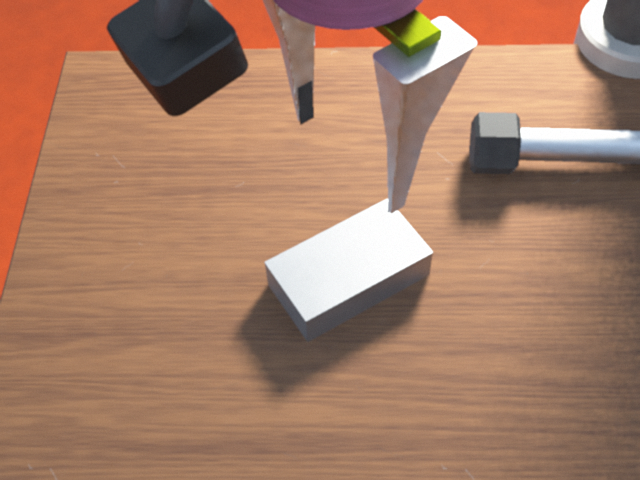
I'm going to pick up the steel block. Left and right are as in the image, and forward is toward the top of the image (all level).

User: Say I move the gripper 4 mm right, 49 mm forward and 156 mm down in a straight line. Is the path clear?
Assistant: No
